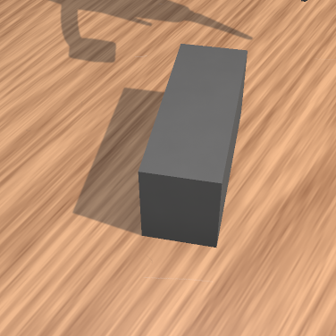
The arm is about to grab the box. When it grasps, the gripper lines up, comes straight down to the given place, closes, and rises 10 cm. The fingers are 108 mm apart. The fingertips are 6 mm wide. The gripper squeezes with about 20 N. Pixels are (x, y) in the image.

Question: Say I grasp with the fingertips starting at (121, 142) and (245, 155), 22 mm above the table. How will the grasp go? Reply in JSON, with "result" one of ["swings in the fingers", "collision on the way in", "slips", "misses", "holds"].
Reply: {"result": "holds"}
